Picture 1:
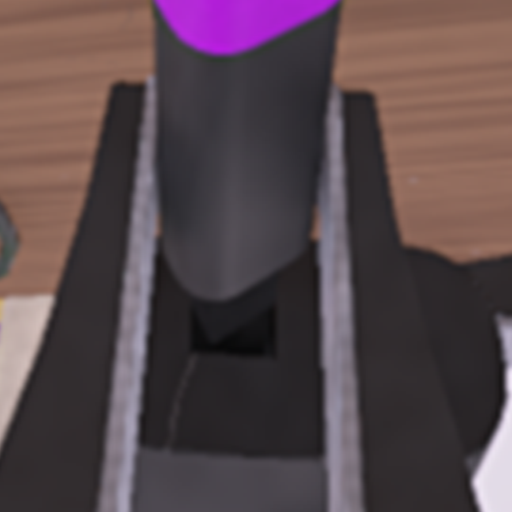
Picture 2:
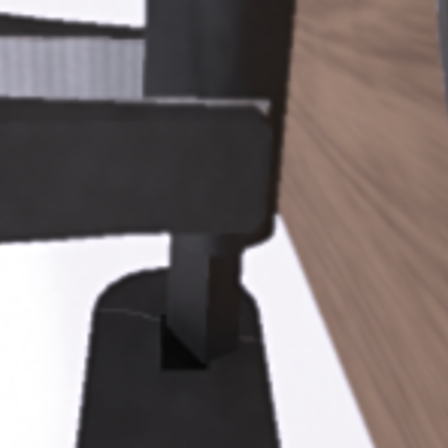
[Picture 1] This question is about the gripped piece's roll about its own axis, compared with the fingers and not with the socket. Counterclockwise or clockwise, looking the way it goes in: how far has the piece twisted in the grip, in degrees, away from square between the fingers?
counterclockwise, 31.5 degrees

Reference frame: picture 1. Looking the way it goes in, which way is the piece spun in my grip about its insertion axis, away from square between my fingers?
Counterclockwise

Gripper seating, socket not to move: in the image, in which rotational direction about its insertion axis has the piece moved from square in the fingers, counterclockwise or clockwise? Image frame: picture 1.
Counterclockwise

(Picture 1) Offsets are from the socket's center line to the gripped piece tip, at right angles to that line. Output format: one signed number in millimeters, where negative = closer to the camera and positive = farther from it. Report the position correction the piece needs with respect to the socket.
-1

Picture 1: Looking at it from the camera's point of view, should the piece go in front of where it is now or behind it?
front

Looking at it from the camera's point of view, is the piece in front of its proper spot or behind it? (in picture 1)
behind

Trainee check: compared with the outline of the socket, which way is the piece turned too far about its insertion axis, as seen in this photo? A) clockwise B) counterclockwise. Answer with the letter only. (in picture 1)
B

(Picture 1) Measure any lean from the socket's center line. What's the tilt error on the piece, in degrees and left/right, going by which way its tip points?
2.4° right

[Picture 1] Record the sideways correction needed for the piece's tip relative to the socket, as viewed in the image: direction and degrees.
Left, 2.4°

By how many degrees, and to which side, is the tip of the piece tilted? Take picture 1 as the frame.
2.4° to the right
